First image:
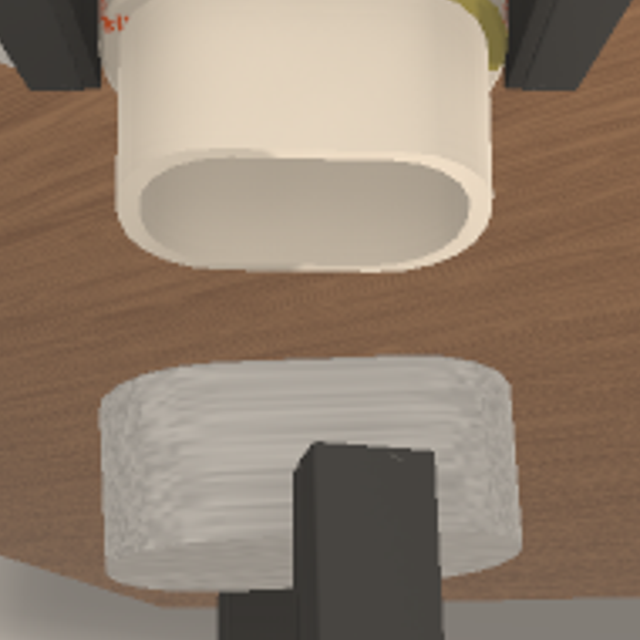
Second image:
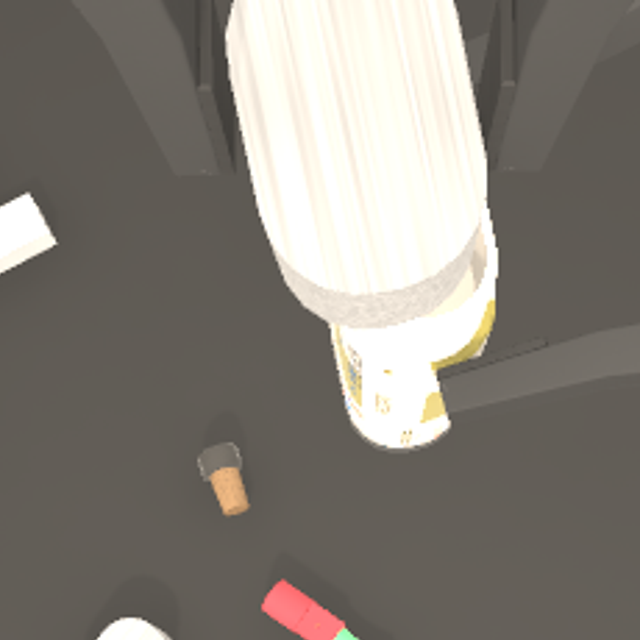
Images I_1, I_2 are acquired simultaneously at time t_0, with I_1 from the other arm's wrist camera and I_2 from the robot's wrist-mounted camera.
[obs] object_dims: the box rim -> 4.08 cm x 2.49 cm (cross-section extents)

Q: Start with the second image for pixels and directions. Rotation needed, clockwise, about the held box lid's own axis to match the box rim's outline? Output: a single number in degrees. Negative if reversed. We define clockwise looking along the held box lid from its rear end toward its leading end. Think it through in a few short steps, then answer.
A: Across its leading end, its midline runs from [262, 195] to [462, 147]
Matched to the box rim, that would run from [262, 195] to [462, 147]
So it's rolled about 0°
Answer: 0
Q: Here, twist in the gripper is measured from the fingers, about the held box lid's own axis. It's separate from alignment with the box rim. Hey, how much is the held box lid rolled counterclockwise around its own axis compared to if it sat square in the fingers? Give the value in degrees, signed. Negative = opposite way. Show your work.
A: Across its leading end, its midline runs from [262, 195] to [462, 147]
Square in the fingers, that would run from [260, 174] to [464, 168]
So it's rolled about 11° counterclockwise
Answer: 11
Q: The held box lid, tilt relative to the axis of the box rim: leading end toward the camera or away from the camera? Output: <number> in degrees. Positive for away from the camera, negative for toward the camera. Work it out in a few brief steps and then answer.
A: Leading end at [361, 171]
10 mm back along its center line: [359, 141]
If it were straight, that would be at [361, 136]
The difference has a component of 4.6 px toward the camera
At about 7.26 px/mm, that's 4.6 / 7.26 = 0.6 mm
Its rear end leans asin(0.6 / 10) = 3° that way, so its leading end points away from the camera
Answer: 3
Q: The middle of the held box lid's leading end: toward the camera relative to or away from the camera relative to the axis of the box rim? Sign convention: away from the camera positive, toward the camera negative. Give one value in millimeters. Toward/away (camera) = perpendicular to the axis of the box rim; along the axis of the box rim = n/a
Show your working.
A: The second image: leading end at [361, 171], box rim at [412, 211]
The first image: leading end at [304, 405], box rim at [304, 216]
Let g be the gap along the axis, d the offset away from the second image's camera, and s the offset to the right in the second image
s ≈ -8.3 mm
In the second image it looks 4.7 mm out along the axis: 0.4 g + 0.91 d + 0.05 s = 4.7
In the first image it looks 20.3 mm out along the axis: 0.87 g - 0.16 d - 0.47 s = 20.3
Solving: g = 18.4 mm, d = -2.5 mm
Answer: -2.5
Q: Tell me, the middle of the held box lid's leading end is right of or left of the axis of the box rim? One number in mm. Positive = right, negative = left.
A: -8.3
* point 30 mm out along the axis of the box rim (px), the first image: [306, 480]
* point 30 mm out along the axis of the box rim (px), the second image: [423, 115]
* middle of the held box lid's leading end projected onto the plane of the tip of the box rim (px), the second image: [362, 224]
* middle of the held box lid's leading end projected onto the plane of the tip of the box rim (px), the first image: [303, 255]
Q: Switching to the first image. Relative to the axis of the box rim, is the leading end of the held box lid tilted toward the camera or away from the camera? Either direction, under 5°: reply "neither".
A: neither
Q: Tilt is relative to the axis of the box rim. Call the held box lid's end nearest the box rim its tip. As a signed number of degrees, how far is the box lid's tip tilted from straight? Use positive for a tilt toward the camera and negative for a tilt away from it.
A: +3°
